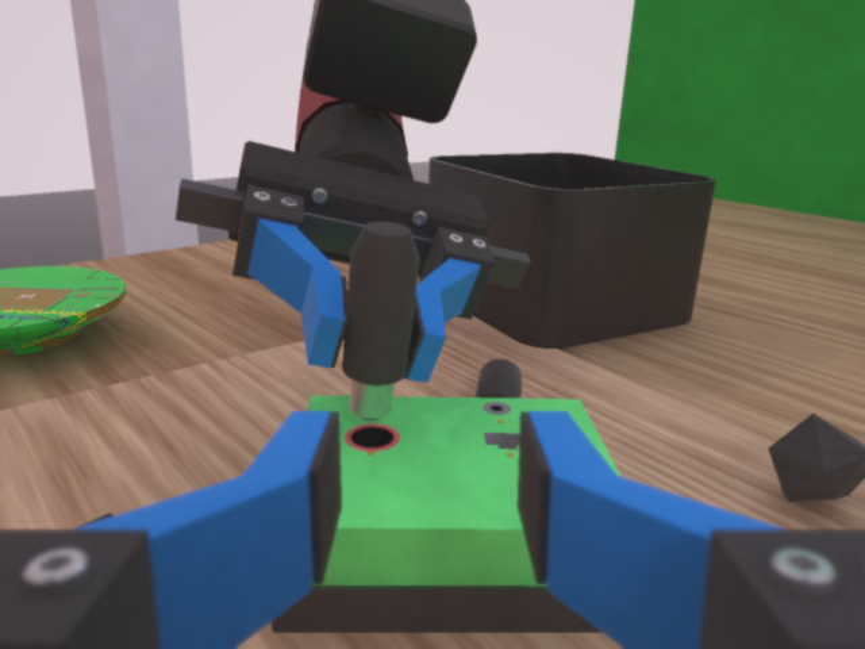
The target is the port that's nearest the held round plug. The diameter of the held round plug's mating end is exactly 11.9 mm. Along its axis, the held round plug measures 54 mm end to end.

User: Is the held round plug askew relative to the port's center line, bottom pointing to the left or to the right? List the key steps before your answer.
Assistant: Bottom at [369, 412]
50 mm back along its center line: [386, 244]
If it were straight, that would be at [371, 239]
The difference has a component of 15.2 px to the right
At about 3.93 px/mm, that's 15.2 / 3.93 = 3.9 mm
Its tail end leans asin(3.9 / 50) = 4° that way, so its bottom points to the left
Final answer: left
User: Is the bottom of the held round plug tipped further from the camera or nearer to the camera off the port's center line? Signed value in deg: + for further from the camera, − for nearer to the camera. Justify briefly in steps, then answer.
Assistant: If it were straight, the held round plug would be seen about 62° from end-on
It's seen about 58° from end-on
Its tail end leans 62 - 58 = 4° nearer to the camera, so its bottom points further from the camera
Final answer: 4
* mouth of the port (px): [372, 437]
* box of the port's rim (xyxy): [350, 426, 394, 448]
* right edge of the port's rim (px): [394, 437]
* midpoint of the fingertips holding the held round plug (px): [377, 350]
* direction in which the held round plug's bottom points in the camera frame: [-0.12, 0.90, 0.42]
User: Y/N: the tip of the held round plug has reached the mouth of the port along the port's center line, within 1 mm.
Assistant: no
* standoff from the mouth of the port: 7.2 mm
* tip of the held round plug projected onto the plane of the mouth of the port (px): [369, 435]
